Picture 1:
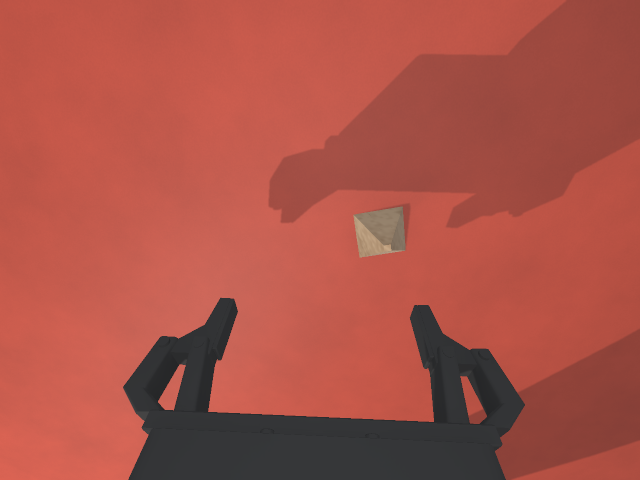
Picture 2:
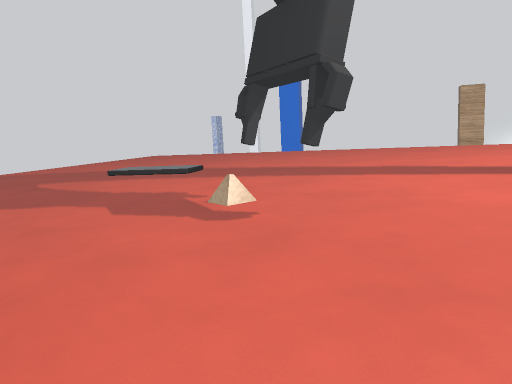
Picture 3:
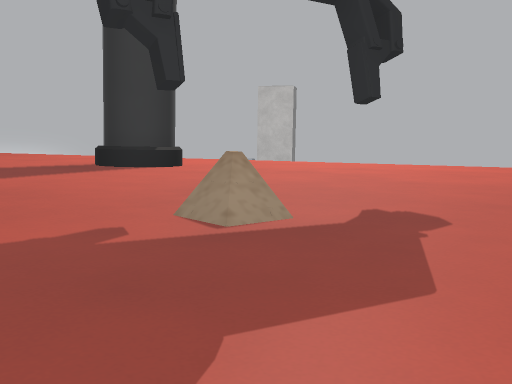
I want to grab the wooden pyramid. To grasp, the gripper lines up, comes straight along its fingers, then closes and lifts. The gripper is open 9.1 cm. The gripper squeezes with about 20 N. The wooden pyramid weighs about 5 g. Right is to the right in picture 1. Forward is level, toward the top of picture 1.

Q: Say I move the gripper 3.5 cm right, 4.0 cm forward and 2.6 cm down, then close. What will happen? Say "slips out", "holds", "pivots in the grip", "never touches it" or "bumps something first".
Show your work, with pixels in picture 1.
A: Open fingertips: [305, 217] and [472, 222]
Their height above the table: 2.1 cm
Way in: clear.
Between the pads: nothing. They close 0.6 cm to the side of it.
Answer: never touches it

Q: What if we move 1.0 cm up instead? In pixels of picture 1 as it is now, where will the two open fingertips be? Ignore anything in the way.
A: [229, 318] and [417, 325]

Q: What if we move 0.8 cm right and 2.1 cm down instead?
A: [260, 283] and [414, 288]

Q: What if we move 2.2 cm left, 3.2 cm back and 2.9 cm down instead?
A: [223, 317] and [358, 322]

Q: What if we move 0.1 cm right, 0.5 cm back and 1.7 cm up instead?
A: [228, 335] and [422, 343]

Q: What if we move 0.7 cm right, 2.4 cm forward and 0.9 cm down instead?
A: [249, 256] and [425, 262]

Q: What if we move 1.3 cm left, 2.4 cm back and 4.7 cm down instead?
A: [244, 292] and [370, 296]

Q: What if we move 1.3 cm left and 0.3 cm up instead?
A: [210, 307] and [388, 314]
